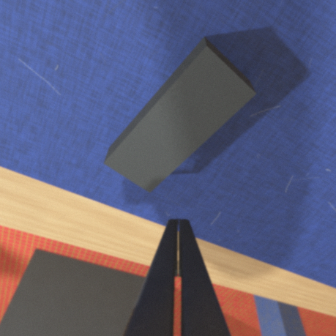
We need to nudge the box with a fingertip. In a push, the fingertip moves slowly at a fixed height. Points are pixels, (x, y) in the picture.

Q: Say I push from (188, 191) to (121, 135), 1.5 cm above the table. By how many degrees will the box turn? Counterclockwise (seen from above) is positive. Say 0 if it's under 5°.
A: -39
